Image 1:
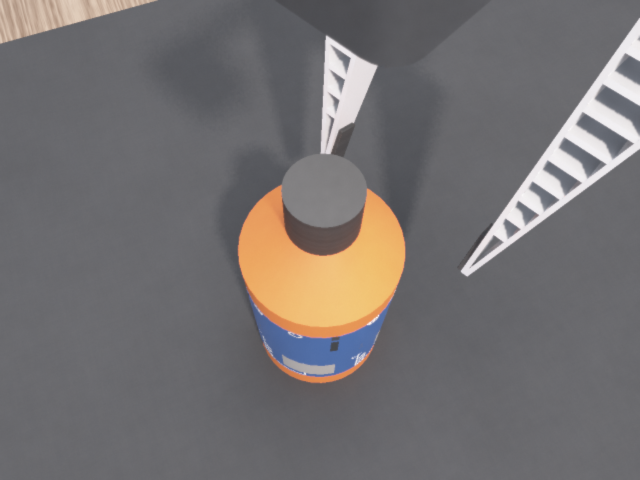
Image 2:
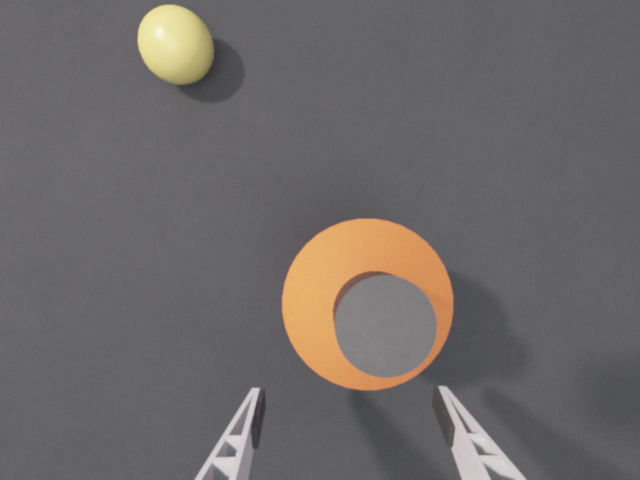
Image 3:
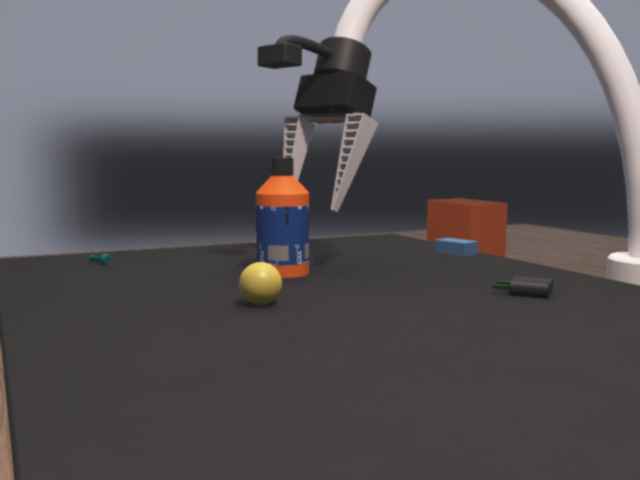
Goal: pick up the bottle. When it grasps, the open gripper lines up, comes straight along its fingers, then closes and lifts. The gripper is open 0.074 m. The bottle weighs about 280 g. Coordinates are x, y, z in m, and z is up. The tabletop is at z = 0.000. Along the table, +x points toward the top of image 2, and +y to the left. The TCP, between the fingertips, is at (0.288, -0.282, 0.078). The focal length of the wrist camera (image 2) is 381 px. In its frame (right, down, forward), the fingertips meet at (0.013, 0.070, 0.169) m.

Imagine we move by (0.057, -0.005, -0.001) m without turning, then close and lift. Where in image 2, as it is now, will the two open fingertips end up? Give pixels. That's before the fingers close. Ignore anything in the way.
(276, 269) and (440, 267)

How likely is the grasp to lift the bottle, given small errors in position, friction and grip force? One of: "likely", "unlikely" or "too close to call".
likely

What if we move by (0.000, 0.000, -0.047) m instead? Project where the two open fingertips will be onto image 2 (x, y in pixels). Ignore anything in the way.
(278, 365) and (408, 364)

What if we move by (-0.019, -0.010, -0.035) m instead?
(293, 407) and (431, 406)
